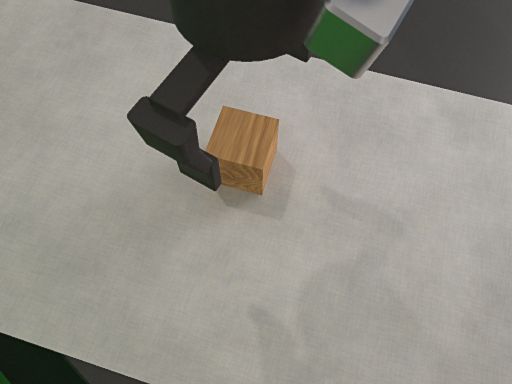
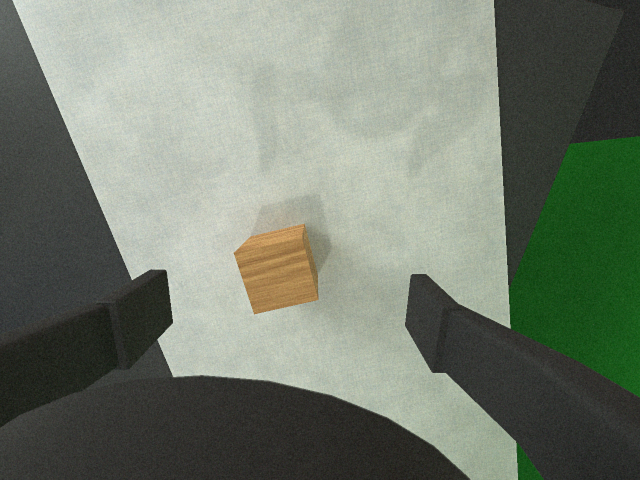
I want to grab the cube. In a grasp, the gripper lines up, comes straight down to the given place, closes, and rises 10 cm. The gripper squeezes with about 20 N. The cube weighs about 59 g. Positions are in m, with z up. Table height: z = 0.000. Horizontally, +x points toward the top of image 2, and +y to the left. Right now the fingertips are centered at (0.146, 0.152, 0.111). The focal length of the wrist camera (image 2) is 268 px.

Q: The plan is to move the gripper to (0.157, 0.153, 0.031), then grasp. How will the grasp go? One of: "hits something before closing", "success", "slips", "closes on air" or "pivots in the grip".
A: success

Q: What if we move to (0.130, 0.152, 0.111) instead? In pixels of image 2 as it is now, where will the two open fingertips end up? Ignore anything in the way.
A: (175, 331) and (404, 334)

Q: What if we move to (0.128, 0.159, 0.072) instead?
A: (197, 296) and (371, 299)

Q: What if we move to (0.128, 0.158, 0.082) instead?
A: (191, 303) and (376, 306)

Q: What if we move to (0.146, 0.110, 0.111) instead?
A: (270, 296) and (504, 300)

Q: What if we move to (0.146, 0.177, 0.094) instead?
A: (136, 282) and (345, 285)

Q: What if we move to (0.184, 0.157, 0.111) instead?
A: (145, 207) and (403, 213)

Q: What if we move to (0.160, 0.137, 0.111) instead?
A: (204, 265) and (447, 269)
